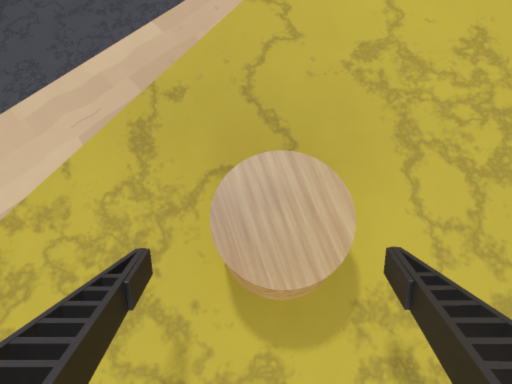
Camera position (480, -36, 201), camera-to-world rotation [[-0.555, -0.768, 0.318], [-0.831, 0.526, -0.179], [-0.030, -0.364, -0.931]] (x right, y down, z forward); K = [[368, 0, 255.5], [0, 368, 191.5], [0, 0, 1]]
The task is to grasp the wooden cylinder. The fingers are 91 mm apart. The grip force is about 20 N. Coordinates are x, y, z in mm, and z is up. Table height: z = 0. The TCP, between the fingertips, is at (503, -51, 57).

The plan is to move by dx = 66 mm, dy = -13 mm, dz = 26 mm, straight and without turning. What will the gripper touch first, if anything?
Nothing
